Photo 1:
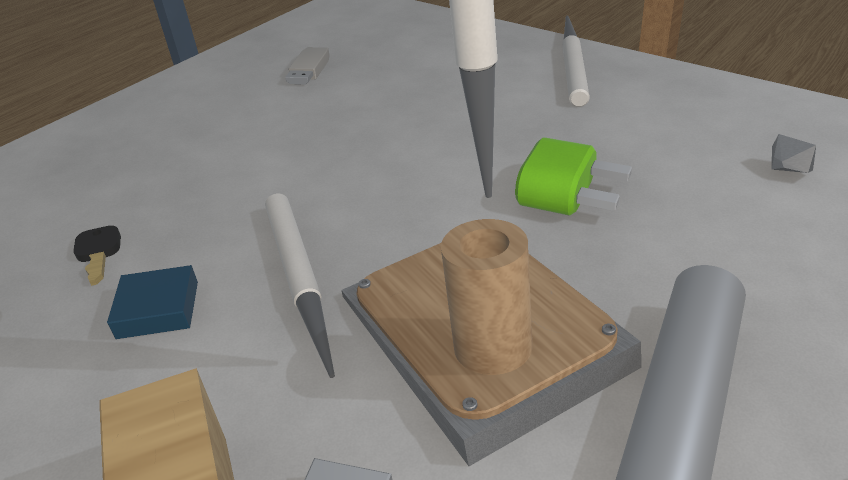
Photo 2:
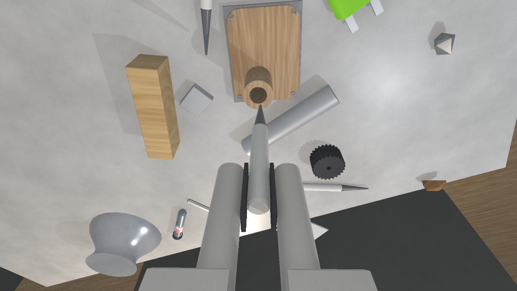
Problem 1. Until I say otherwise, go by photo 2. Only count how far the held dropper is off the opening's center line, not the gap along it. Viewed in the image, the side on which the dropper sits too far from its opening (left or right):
Right
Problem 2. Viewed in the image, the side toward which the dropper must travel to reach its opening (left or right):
Left
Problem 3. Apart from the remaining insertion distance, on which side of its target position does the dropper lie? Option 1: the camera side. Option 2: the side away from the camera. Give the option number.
2
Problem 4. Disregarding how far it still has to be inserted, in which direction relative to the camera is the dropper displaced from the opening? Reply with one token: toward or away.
away
